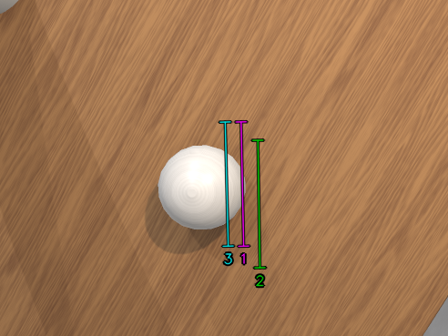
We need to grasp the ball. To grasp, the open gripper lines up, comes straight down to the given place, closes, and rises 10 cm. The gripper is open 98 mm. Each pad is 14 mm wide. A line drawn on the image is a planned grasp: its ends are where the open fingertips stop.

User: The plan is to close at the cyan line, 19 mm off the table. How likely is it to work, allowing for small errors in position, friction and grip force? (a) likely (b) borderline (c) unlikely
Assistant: a
